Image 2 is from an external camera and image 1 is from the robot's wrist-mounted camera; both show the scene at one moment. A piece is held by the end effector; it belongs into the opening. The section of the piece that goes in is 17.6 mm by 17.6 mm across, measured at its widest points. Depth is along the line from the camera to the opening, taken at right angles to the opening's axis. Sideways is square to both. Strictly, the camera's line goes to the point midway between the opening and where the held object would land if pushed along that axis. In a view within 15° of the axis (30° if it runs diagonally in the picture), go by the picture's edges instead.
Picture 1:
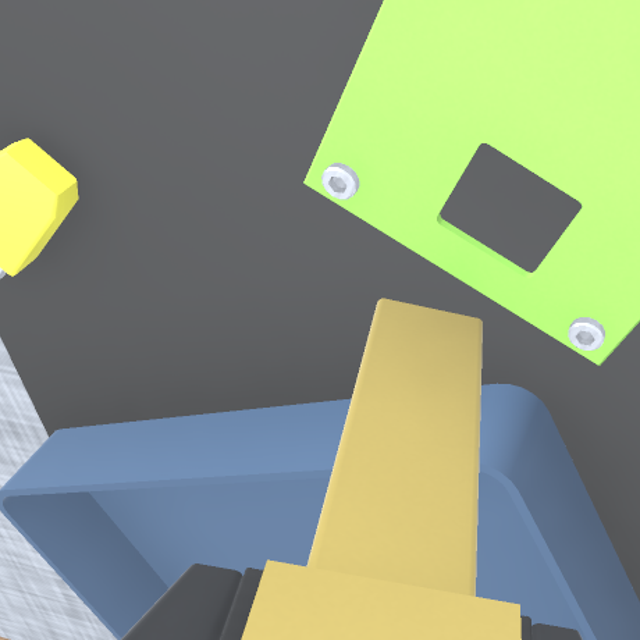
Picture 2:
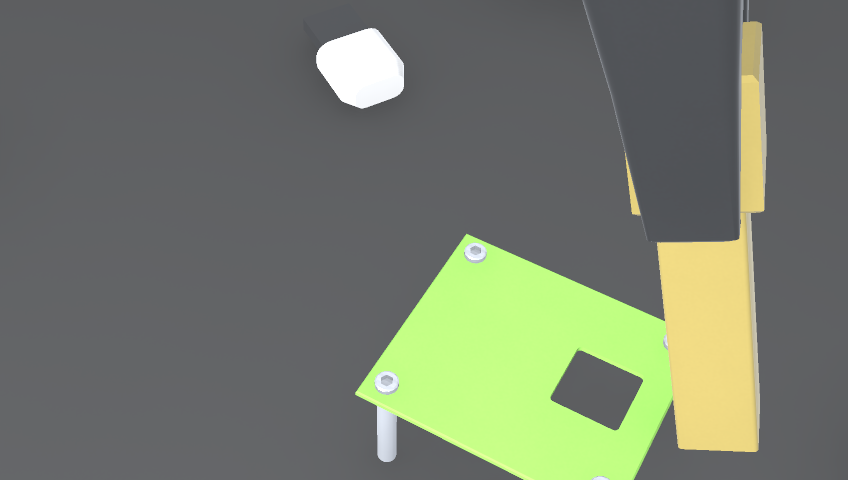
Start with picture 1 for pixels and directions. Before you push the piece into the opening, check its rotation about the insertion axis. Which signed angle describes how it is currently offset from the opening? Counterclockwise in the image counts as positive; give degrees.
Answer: +16°

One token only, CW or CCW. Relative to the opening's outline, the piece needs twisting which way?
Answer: CW

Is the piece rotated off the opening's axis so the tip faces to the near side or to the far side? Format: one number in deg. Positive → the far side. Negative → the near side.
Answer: 19

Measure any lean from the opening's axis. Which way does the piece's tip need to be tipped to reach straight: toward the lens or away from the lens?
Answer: Toward the lens, by 19°.

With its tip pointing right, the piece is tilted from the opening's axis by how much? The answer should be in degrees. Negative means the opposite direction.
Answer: -10

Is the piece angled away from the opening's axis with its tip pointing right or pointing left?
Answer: Left

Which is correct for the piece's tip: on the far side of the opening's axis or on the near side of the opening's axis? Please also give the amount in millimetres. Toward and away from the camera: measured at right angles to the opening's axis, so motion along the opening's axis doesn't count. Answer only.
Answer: Far side, 29.2 mm

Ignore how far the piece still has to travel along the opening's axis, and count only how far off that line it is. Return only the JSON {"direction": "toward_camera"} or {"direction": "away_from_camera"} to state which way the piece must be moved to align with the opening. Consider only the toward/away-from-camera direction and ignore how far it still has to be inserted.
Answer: {"direction": "toward_camera"}

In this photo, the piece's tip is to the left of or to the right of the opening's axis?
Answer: Left

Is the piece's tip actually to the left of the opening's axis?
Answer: Yes
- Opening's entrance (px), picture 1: [507, 213]
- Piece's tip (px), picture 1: [420, 354]
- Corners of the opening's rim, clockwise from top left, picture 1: [482, 140], [585, 205], [529, 280], [434, 221]
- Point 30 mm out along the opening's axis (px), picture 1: [437, 337]
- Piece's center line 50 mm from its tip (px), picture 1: [389, 563]
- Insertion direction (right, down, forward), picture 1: [0.29, -0.57, 0.77]
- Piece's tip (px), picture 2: [719, 423]
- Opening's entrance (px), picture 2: [597, 387]
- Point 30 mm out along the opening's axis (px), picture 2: [616, 316]
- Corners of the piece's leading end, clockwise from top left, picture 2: [683, 396], [760, 398], [758, 452], [677, 448]
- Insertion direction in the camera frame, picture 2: [-0.02, 0.63, 0.78]
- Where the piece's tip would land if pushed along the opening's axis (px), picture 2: [712, 438]
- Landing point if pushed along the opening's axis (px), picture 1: [435, 328]
